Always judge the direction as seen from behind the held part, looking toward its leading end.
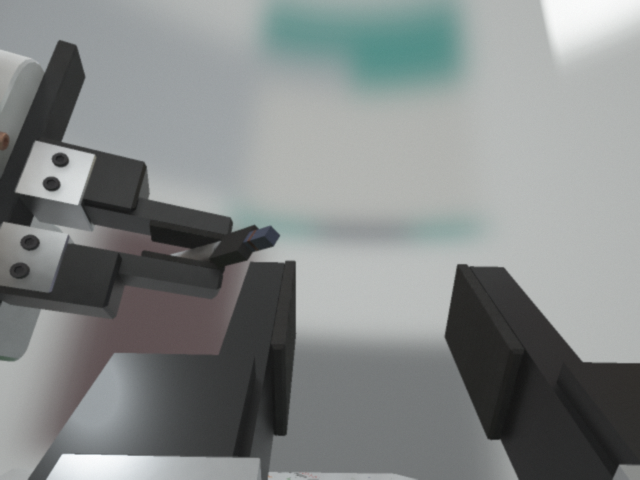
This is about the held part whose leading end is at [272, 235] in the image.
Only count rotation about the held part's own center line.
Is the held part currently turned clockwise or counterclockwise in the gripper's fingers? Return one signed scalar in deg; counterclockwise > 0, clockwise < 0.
24
